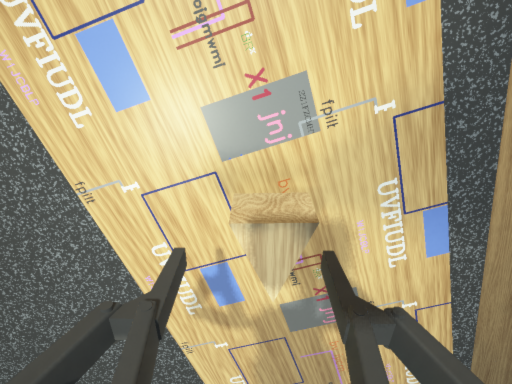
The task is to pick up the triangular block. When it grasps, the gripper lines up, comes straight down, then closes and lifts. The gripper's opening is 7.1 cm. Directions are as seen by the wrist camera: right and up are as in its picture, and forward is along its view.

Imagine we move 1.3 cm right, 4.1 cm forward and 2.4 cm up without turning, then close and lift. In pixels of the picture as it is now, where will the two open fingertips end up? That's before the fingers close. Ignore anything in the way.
(221, 206) and (326, 208)

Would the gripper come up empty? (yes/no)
no

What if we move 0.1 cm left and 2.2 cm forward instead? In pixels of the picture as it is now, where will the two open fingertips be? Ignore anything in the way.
(194, 247) and (311, 250)
